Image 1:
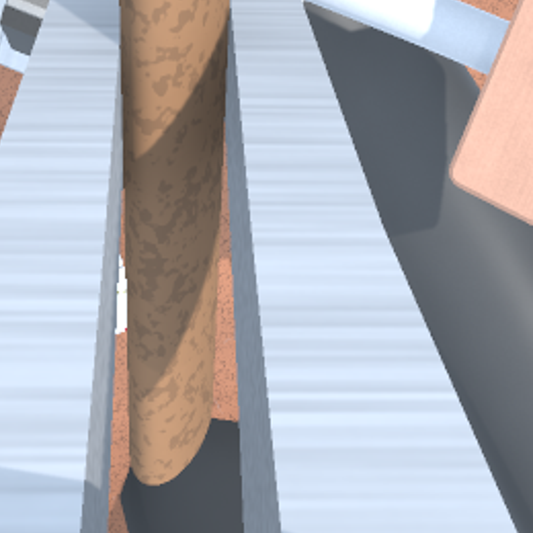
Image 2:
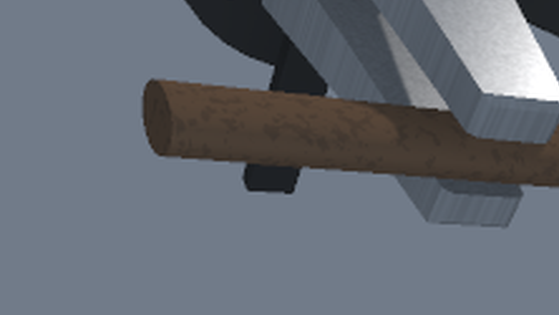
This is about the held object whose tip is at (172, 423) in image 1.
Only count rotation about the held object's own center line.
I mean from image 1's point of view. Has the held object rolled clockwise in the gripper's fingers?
Yes

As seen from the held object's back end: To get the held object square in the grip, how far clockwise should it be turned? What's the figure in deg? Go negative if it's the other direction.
-17

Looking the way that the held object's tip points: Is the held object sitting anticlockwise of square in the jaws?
No

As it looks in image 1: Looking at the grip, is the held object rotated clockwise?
Yes
